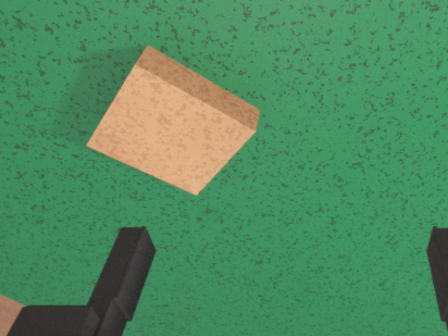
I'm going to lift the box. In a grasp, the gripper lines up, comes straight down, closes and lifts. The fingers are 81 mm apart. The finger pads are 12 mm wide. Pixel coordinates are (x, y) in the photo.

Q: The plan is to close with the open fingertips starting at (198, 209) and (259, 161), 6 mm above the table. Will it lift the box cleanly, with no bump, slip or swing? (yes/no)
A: no
